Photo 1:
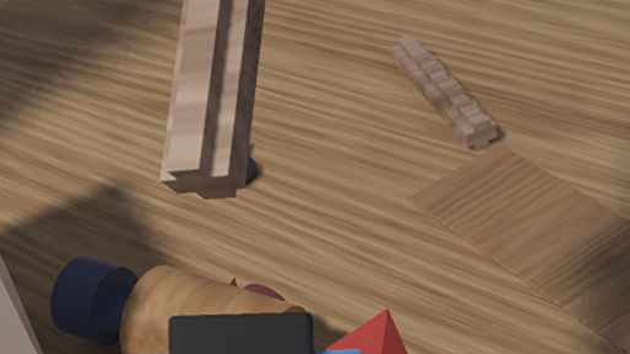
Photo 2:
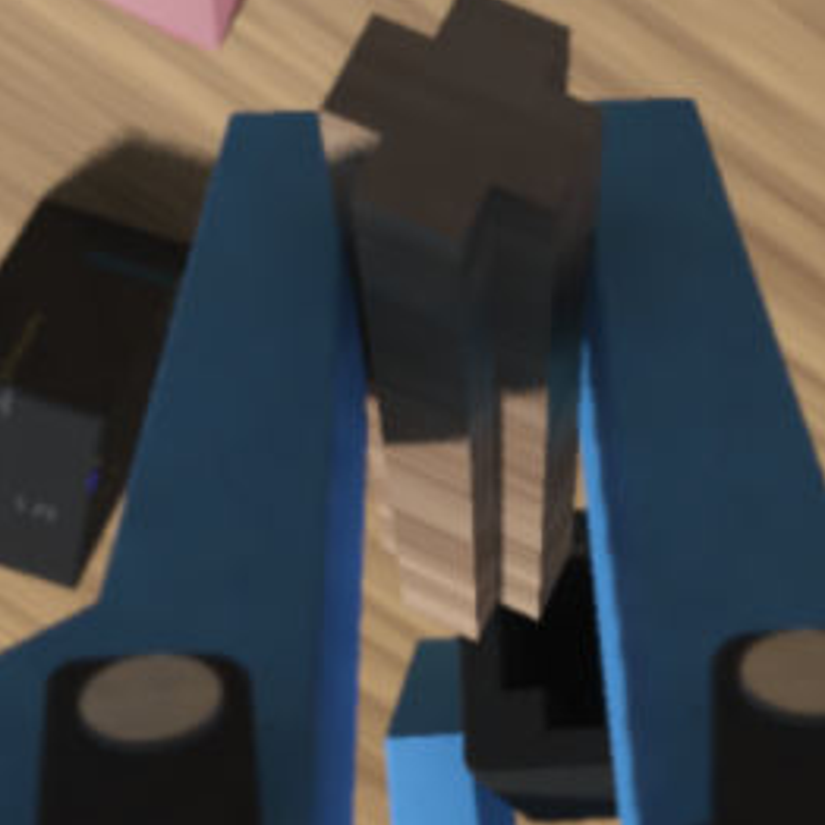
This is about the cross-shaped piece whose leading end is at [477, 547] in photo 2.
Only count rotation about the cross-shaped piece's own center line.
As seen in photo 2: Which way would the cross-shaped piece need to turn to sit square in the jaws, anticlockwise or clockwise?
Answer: anticlockwise
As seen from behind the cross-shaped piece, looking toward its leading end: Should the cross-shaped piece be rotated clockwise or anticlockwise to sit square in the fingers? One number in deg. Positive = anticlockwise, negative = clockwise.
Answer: 27
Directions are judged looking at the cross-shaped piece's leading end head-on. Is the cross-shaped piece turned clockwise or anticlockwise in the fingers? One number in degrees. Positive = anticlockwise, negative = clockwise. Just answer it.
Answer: 27
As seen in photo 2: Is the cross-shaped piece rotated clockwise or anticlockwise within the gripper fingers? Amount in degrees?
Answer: clockwise, 27 degrees
